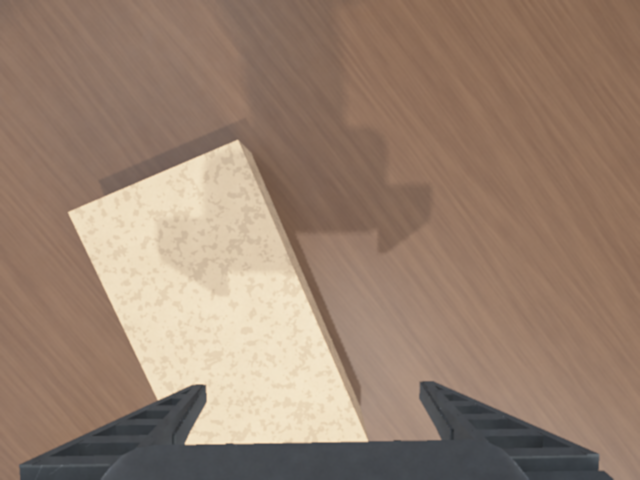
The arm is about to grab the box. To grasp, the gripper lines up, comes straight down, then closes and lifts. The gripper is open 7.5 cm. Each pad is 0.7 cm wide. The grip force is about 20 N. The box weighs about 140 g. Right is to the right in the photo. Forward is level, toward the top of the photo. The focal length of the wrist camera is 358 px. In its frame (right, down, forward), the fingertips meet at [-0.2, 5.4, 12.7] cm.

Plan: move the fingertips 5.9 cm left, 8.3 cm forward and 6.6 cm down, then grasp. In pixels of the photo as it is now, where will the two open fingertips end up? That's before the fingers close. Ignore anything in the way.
[124, 174] and [270, 173]

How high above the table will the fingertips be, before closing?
2.5 cm

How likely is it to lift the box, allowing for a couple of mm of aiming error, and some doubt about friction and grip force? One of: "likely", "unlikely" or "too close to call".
unlikely

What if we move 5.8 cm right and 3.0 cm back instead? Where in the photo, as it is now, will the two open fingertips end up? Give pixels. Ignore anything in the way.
[369, 471] and [574, 467]

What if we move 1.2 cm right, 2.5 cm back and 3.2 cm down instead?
[256, 411] and [423, 408]

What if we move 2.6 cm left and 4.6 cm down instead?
[179, 345] and [336, 343]

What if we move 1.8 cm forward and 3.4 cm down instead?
[228, 316] and [397, 314]

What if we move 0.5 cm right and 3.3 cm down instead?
[241, 356] and [409, 354]

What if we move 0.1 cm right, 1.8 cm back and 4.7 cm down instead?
[238, 379] and [392, 377]

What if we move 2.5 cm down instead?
[224, 363] and [401, 361]

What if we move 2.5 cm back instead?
[208, 460] and [417, 456]
